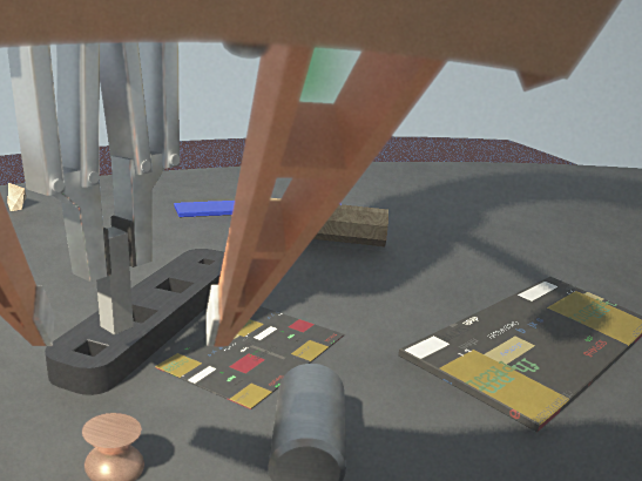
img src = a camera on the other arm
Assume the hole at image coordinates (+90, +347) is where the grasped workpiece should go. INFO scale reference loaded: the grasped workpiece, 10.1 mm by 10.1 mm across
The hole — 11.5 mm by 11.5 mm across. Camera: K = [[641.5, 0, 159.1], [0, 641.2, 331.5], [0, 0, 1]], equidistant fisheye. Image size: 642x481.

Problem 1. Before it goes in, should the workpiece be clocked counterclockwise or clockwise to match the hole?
counterclockwise
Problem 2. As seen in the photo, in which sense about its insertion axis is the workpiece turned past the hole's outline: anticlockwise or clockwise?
clockwise
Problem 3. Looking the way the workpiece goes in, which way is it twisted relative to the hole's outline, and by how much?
Clockwise, 21°
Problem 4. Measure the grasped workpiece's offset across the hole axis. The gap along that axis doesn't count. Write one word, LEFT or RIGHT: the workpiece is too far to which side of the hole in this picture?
RIGHT
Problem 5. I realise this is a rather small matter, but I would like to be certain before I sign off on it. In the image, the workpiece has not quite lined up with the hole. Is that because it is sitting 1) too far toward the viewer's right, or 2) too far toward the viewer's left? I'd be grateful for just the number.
1
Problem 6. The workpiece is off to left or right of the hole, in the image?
Right
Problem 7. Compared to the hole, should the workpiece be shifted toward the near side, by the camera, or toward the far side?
Toward the far side, 8.9 mm.
